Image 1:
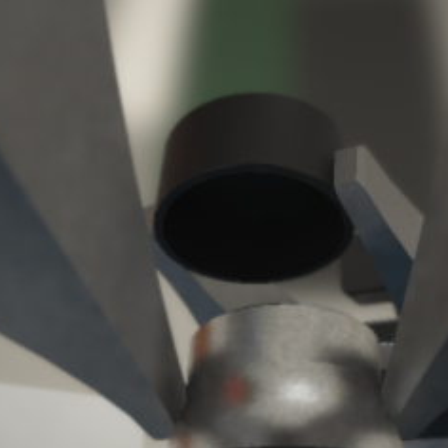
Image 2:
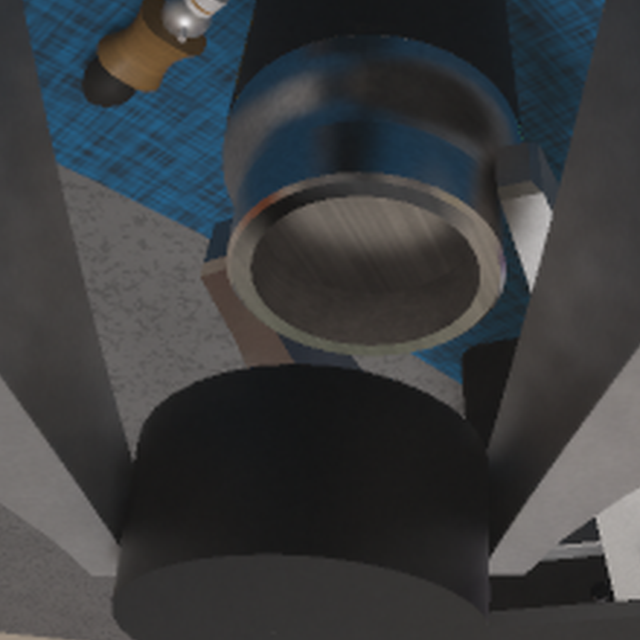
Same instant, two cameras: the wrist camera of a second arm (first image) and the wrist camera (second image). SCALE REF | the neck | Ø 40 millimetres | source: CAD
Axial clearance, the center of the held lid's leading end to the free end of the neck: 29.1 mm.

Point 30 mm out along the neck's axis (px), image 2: (354, 453)
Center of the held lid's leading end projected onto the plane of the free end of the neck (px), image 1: (249, 344)
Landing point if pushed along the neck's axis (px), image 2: (326, 298)
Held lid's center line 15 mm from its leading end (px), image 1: (255, 184)
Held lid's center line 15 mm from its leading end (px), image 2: (304, 568)
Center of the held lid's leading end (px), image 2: (312, 465)
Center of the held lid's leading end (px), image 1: (253, 232)
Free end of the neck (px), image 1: (284, 348)

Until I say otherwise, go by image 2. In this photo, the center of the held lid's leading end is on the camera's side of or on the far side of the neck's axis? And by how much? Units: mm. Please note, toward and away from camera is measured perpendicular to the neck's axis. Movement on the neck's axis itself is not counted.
5 mm to the far side
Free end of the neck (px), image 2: (365, 277)

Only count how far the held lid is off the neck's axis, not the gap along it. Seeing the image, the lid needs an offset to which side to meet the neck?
The right

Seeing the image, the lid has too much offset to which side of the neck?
The left

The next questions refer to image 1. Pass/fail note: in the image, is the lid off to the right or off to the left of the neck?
Off to the left

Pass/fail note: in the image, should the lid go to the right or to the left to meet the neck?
To the right
